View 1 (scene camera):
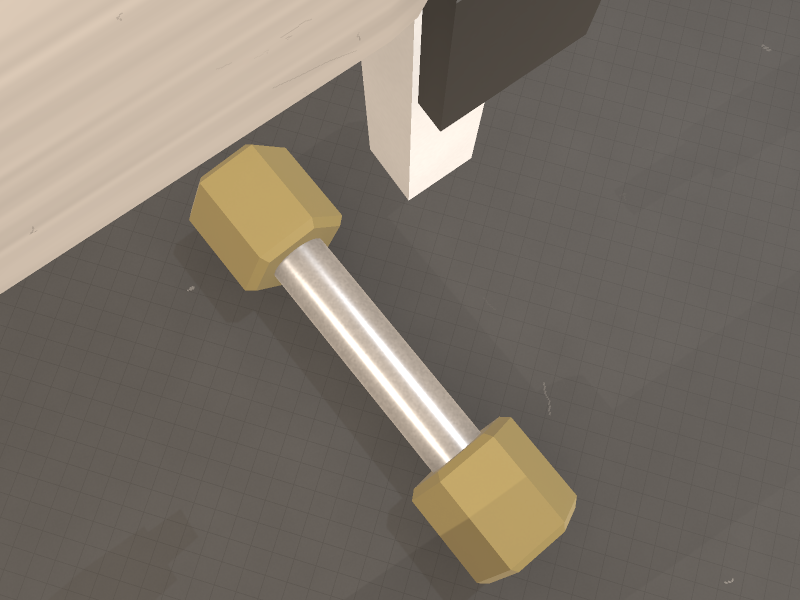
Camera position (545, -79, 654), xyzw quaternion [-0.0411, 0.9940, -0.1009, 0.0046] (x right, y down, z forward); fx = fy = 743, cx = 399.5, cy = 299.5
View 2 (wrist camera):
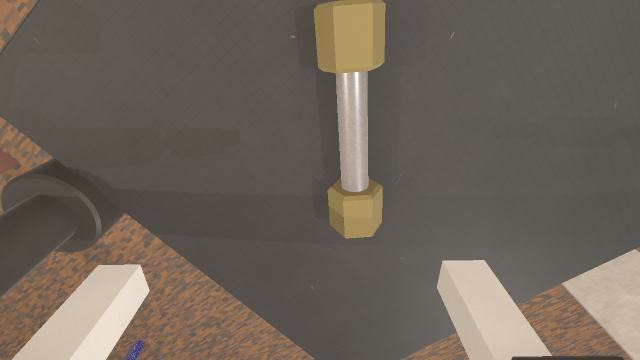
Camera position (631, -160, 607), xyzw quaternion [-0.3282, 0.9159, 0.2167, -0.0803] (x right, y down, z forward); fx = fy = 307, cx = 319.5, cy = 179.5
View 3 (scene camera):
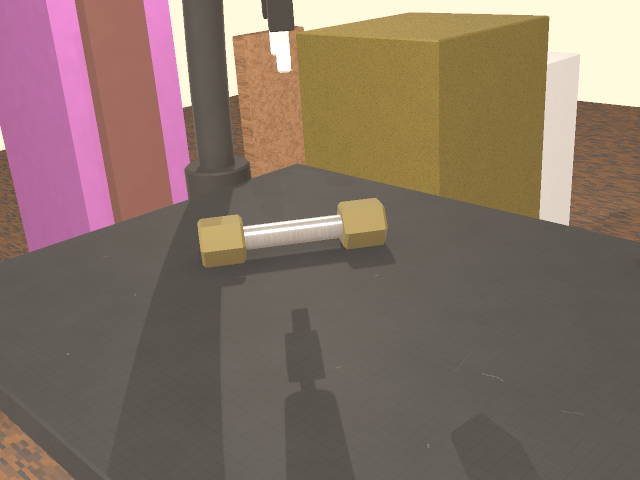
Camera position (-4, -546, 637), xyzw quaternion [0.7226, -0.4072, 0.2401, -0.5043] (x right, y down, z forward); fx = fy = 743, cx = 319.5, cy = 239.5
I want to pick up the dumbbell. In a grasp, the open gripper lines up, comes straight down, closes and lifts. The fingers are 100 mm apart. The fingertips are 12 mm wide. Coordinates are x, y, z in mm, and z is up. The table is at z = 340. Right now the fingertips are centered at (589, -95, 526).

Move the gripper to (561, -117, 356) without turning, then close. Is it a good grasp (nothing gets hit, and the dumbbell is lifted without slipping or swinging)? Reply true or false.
true

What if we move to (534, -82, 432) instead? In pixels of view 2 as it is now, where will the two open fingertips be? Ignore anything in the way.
(282, 224) and (427, 222)

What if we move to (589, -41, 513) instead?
(109, 323) and (332, 320)

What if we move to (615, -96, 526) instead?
(74, 235) and (386, 231)
